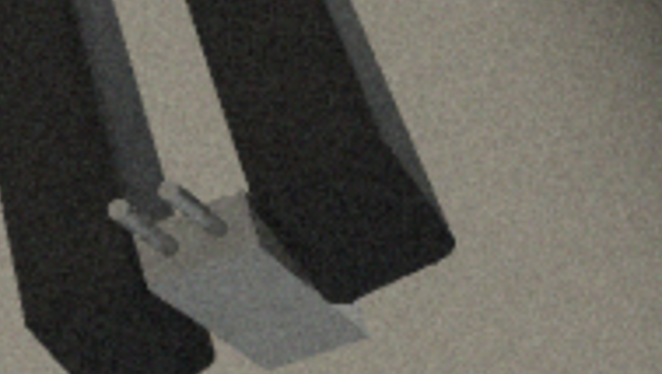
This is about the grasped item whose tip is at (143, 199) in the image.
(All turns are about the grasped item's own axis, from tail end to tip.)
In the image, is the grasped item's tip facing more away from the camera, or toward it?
Toward
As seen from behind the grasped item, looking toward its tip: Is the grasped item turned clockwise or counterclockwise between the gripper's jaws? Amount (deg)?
Counterclockwise, 7°
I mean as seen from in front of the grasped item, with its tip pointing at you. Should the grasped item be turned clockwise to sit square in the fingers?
No
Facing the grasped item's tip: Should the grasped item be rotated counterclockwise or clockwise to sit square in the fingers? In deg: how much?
Counterclockwise, 7°
